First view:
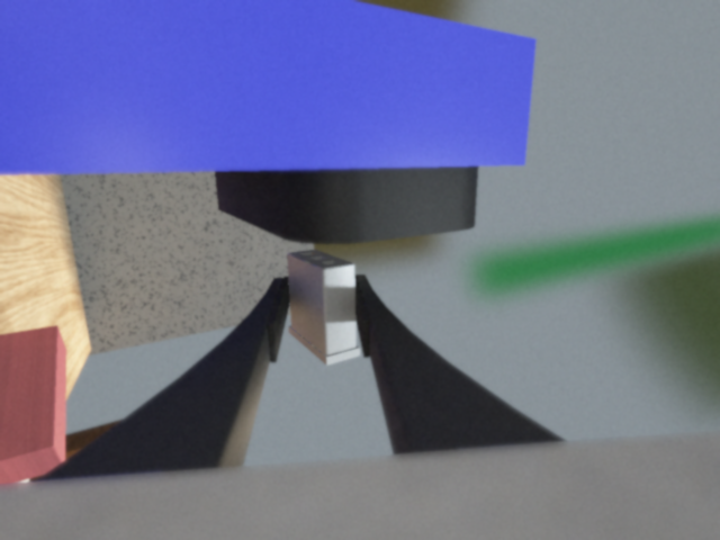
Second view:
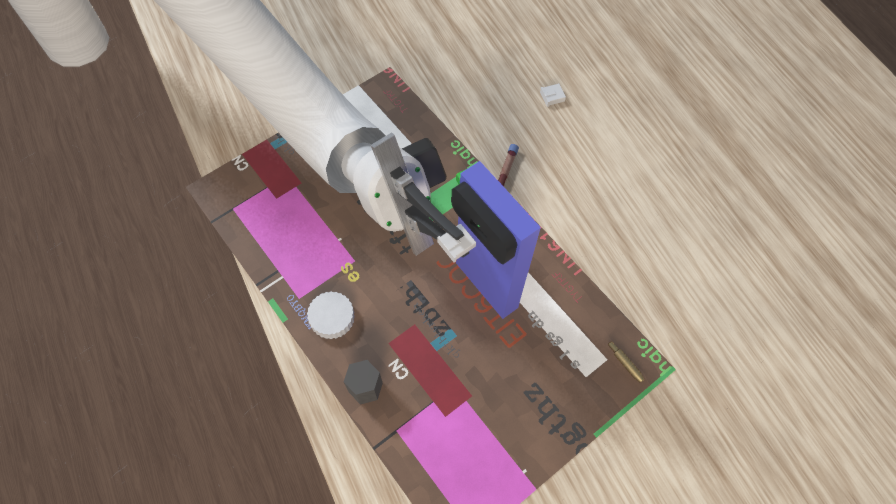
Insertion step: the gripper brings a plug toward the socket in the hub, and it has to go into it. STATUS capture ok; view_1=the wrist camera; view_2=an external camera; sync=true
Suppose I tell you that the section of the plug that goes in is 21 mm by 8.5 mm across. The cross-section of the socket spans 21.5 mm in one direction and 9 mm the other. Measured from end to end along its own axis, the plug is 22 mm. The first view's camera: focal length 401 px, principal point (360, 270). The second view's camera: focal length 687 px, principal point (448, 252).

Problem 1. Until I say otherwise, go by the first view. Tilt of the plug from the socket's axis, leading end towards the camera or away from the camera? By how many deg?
away, 1 deg
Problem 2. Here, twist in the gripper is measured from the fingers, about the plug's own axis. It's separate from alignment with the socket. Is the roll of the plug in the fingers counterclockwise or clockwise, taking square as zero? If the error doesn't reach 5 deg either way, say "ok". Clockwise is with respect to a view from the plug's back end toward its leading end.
clockwise
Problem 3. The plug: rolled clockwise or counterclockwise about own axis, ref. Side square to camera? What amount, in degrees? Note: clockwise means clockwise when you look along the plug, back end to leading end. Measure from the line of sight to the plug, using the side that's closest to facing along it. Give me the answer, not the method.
clockwise, 26 deg
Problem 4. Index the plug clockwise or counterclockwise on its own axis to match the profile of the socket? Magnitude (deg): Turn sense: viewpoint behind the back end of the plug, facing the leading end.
counterclockwise, 2 deg
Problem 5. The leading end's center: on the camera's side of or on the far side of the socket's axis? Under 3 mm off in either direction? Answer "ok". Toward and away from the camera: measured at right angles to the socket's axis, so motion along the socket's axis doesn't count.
ok
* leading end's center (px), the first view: (318, 257)
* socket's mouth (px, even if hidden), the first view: (304, 215)
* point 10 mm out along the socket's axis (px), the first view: (306, 257)
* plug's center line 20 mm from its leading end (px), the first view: (321, 334)
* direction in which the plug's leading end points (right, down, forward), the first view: [-0.01, -0.97, -0.25]
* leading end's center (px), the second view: (468, 235)
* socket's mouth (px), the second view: (478, 230)
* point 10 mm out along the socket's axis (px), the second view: (468, 236)
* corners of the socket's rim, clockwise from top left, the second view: (470, 218), (486, 236), (486, 241), (470, 223)
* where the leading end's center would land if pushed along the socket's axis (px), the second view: (478, 228)
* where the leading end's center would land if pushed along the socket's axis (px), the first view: (317, 214)
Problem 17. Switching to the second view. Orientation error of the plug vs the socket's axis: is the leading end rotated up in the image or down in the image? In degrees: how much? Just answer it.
0 deg
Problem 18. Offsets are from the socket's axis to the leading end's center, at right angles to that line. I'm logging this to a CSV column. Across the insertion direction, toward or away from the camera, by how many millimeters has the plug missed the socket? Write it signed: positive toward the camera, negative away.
2.9
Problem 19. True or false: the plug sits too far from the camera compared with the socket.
False
